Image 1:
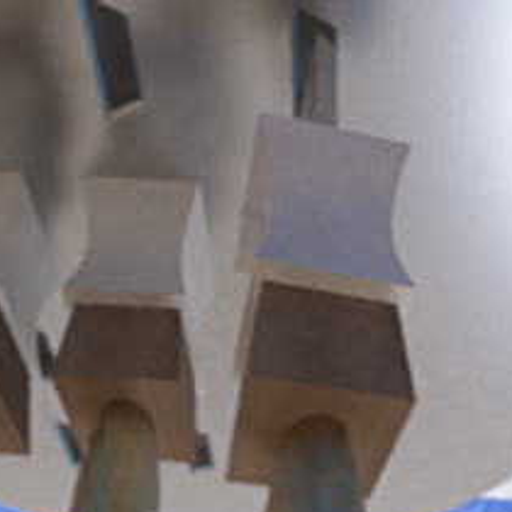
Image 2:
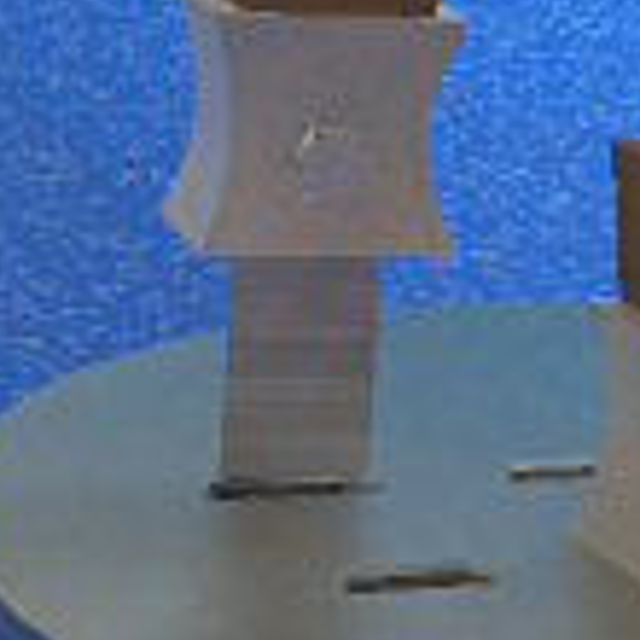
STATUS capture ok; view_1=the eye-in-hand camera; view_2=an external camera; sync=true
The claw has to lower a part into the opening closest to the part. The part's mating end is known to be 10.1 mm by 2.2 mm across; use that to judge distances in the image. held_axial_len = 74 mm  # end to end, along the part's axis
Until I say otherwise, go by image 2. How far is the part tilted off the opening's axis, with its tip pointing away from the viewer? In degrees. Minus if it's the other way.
-1.9
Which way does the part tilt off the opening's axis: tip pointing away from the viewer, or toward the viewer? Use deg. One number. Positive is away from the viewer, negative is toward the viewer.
-1.9
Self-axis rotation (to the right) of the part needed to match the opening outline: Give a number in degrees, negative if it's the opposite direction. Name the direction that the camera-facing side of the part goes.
12.4
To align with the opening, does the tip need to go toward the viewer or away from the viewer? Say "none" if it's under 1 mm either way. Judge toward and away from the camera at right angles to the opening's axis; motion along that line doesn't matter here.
none
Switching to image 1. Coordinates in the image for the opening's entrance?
[314, 73]
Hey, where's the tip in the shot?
[317, 81]
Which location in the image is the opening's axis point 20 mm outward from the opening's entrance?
[304, 232]
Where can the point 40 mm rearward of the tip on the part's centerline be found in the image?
[314, 426]
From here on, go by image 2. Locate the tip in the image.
[289, 472]
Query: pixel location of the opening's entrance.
[287, 485]
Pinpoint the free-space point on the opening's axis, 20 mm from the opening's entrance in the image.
[311, 188]
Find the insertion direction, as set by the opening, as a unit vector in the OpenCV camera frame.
[-0.08, 0.99, 0.13]
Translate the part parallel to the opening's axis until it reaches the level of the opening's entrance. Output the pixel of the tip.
[289, 483]
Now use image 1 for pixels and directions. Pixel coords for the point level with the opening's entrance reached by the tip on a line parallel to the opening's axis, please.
[318, 75]
